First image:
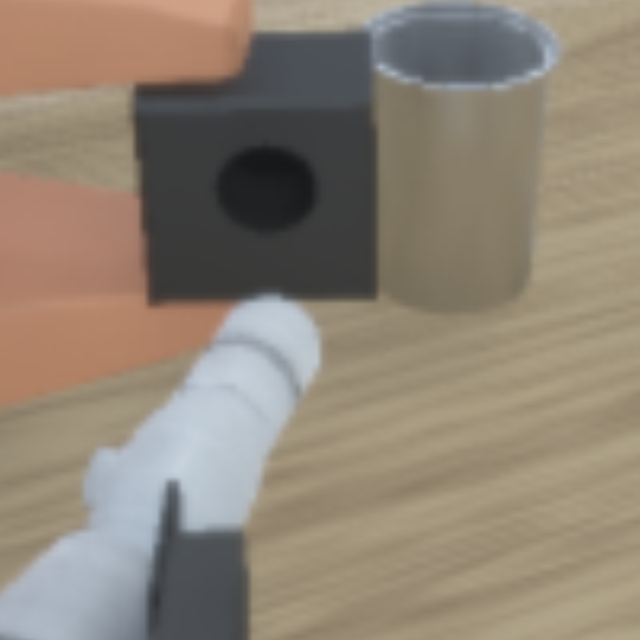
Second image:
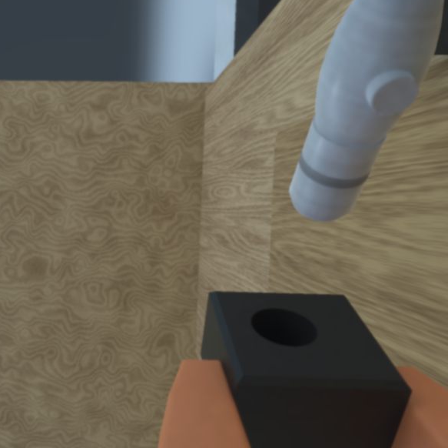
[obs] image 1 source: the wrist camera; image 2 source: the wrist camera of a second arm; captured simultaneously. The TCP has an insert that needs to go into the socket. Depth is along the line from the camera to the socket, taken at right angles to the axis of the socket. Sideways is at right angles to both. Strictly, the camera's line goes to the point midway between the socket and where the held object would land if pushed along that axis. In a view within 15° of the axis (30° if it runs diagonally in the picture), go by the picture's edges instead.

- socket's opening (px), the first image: (267, 189)
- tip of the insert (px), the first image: (279, 332)
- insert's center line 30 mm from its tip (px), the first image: (145, 546)
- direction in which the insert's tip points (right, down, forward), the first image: [0.33, -0.40, 0.86]
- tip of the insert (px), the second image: (318, 204)
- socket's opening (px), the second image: (283, 326)
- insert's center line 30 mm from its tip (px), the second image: (392, 18)
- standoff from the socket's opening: 22.4 mm
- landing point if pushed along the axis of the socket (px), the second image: (292, 321)
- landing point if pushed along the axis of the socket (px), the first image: (282, 205)
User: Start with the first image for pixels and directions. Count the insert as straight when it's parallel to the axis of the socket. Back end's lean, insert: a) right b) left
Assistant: b
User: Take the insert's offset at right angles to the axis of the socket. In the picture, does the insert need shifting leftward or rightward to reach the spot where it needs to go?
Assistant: It needs shifting leftward.
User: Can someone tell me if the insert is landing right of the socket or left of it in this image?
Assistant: It's landing right of it.
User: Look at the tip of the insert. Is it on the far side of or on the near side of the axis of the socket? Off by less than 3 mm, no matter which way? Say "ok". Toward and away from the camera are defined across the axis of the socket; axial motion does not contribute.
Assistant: ok
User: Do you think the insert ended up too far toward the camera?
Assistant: No
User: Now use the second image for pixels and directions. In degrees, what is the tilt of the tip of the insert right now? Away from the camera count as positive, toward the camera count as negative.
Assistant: +19°
